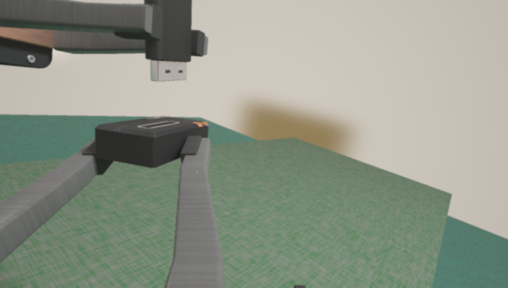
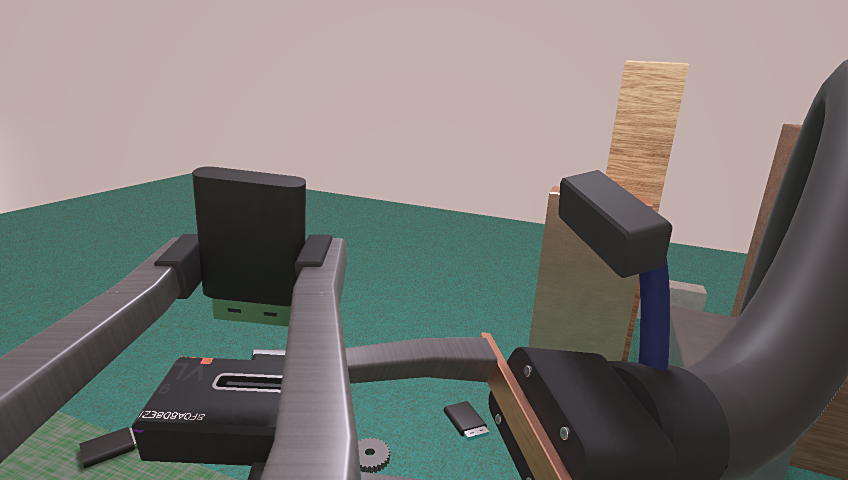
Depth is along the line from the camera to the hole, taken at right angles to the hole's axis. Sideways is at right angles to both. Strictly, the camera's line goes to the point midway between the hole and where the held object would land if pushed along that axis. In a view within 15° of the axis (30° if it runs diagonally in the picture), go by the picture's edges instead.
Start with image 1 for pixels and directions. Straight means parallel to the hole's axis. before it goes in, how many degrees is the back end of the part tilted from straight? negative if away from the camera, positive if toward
+3°

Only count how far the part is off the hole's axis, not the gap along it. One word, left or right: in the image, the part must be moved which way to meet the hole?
left

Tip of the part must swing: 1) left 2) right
1

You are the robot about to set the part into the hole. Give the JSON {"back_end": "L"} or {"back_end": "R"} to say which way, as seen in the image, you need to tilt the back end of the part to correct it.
{"back_end": "R"}

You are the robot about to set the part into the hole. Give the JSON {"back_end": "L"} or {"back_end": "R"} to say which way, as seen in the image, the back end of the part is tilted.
{"back_end": "L"}

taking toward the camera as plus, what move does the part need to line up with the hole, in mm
-2.8 mm
